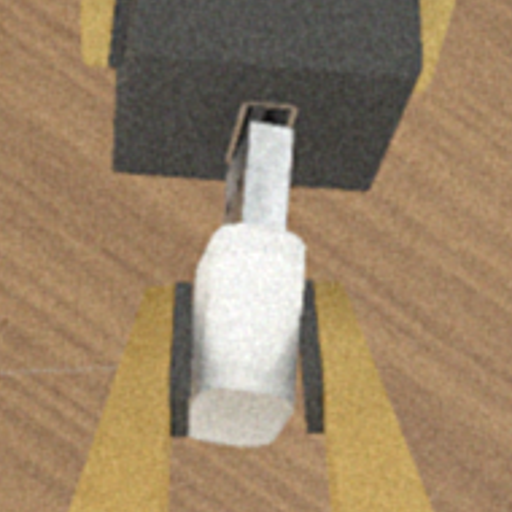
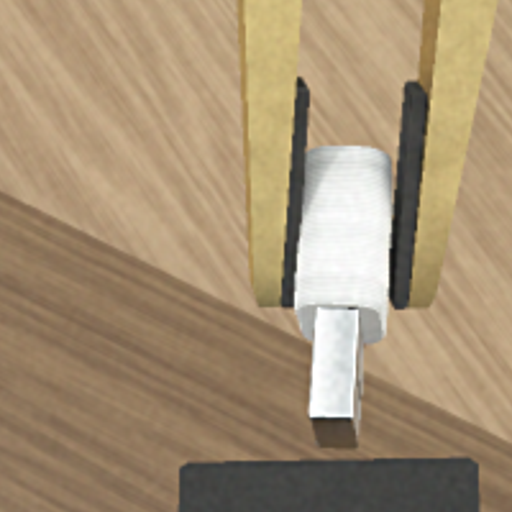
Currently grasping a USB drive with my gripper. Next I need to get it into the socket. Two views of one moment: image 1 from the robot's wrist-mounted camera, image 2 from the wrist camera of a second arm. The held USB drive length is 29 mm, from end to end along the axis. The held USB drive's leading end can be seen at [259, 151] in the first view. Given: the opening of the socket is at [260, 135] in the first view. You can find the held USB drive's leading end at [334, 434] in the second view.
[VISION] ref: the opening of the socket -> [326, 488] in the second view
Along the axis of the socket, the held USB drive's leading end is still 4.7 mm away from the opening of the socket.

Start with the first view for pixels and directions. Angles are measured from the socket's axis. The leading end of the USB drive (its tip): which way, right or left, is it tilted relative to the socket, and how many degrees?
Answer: Right, 4°
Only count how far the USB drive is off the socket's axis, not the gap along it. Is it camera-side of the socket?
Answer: Yes.
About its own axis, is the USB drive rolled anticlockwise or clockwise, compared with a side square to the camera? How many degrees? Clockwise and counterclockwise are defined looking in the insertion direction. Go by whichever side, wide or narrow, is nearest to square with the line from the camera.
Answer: 10 deg clockwise
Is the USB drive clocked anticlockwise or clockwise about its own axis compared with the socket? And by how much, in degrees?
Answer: 4 deg clockwise
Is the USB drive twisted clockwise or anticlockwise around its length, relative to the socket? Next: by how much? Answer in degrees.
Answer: 4 deg clockwise
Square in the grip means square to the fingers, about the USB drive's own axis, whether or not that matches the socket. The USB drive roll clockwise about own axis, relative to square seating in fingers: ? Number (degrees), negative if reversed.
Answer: 13
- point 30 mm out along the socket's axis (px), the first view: [261, 398]
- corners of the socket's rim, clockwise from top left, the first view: [246, 103], [293, 107], [274, 165], [229, 162]
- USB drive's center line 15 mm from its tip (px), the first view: [248, 282]
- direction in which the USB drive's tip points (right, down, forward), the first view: [0.07, -0.86, 0.50]
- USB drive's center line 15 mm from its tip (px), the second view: [342, 298]
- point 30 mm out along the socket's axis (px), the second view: [321, 221]
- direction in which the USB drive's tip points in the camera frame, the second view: [-0.06, 0.96, -0.27]
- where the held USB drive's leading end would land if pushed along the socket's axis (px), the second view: [335, 479]
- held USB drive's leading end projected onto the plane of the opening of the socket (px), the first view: [259, 112]
